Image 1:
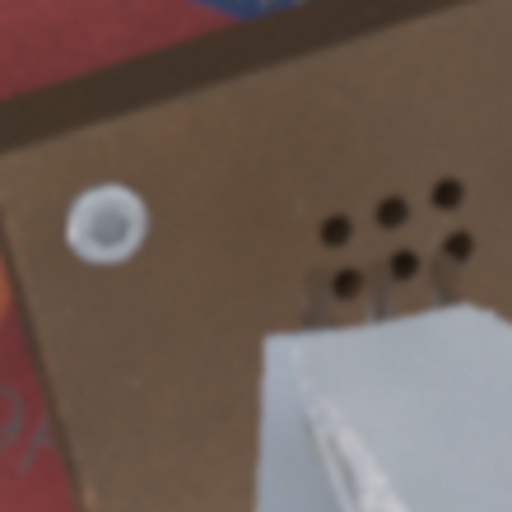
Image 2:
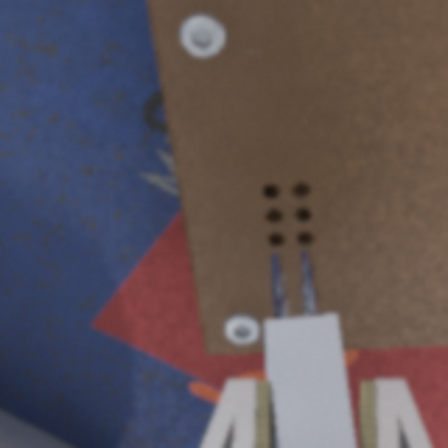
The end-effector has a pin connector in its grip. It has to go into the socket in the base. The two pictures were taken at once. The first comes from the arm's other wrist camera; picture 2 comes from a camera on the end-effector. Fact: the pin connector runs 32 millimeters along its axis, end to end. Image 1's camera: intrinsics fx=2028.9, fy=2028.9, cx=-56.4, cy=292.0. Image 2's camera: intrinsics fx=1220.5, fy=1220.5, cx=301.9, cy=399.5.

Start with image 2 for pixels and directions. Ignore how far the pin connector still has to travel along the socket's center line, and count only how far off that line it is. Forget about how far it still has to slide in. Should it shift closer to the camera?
Yes
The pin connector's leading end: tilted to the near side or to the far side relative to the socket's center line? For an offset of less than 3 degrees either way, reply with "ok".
near side
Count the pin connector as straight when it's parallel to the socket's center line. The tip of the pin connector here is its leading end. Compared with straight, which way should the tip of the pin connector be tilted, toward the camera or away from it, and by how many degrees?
Away from the camera, 20°
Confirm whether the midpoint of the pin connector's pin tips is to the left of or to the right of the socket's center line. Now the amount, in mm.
right, 0.5 mm
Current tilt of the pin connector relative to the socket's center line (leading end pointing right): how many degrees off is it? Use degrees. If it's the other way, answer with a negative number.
-8
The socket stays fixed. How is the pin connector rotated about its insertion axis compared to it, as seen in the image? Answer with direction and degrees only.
clockwise 3 degrees
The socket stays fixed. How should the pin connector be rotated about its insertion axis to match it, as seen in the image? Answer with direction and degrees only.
counterclockwise 3 degrees
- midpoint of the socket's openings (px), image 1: (399, 240)
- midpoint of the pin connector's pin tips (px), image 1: (383, 296)
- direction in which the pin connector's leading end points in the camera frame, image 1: [0.16, -0.52, 0.84]
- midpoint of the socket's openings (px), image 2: (288, 216)
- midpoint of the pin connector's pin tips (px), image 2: (291, 270)
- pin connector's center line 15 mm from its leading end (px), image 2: (306, 386)
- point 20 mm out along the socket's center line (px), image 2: (284, 329)
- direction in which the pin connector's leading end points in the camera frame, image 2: [-0.11, -0.90, 0.41]
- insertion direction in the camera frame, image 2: [0.02, -0.71, 0.71]
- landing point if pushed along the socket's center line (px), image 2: (292, 239)
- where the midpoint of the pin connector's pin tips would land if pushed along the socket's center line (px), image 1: (347, 261)
